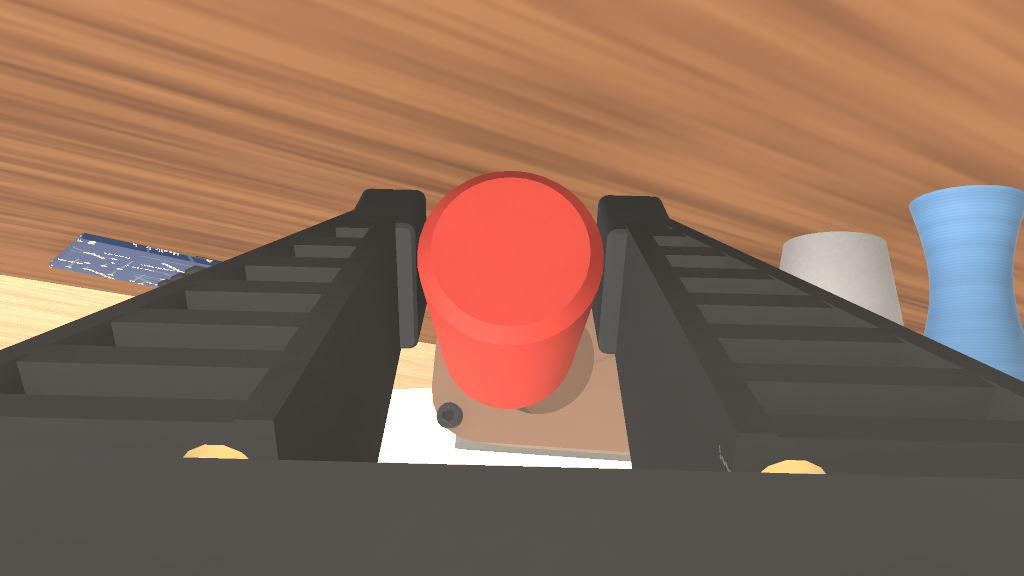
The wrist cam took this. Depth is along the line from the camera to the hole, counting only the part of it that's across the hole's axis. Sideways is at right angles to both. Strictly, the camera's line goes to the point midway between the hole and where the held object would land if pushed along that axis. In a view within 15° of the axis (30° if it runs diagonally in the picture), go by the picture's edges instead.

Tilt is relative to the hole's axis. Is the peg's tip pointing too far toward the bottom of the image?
Yes

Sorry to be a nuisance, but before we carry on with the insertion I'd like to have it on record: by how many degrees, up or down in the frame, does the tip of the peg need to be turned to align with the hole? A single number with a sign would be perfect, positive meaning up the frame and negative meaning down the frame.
+13°

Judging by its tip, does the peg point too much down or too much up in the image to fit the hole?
down

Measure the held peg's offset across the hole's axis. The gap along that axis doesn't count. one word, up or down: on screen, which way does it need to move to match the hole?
up

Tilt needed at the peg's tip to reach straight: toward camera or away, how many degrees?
Toward, 12°

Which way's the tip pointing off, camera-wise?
Away from the camera.

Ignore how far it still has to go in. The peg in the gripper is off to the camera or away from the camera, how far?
To the camera, 3.0 mm.
